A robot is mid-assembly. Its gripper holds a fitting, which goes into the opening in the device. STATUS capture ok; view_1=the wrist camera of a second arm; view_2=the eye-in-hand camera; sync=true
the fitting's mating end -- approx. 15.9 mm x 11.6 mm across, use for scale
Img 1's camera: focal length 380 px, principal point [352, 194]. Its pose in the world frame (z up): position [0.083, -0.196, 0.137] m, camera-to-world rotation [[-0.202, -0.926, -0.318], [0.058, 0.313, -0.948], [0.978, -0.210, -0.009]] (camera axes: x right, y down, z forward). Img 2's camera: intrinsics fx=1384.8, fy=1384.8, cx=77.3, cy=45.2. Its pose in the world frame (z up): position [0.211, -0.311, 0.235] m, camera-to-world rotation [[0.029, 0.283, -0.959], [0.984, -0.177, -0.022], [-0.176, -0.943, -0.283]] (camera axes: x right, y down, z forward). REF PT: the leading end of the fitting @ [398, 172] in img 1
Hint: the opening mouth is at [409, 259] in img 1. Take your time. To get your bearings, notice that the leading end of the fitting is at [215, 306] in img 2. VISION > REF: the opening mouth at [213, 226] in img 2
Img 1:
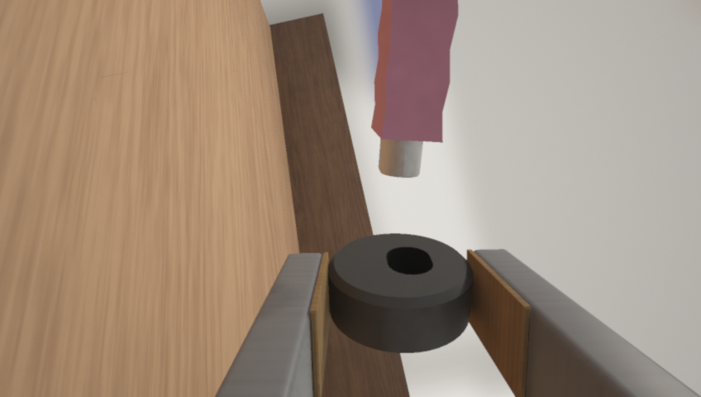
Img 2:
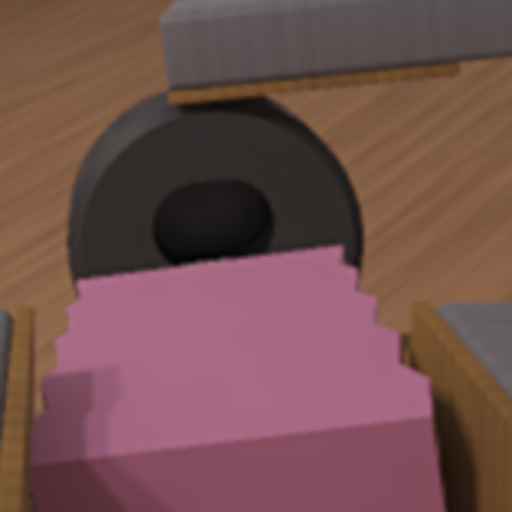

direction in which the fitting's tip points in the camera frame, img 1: [-0.06, 0.96, 0.26]
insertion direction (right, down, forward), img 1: [0.02, 0.95, 0.31]
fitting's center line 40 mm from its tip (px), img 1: [411, 25]
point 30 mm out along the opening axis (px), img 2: [236, 282]
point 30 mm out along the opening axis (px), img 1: [411, 165]

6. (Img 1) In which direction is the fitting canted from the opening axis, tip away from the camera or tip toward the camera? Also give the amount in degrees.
toward, 4°

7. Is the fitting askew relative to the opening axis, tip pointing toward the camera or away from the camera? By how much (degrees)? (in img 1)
toward, 4°

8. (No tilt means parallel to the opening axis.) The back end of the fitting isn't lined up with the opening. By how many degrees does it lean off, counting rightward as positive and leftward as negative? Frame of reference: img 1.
+4°

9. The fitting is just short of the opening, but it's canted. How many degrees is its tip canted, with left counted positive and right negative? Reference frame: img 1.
+4°

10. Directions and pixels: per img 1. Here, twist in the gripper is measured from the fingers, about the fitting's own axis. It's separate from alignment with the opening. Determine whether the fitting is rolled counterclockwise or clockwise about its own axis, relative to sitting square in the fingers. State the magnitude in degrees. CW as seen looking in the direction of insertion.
counterclockwise, 8°
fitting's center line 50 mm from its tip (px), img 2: [228, 426]

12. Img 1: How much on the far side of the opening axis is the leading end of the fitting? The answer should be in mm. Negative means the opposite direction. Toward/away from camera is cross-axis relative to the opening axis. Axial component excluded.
2

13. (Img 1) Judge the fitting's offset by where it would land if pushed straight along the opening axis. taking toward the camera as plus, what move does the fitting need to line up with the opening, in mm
+2 mm
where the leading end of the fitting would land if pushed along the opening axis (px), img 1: [396, 255]
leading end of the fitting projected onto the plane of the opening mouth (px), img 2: [197, 251]
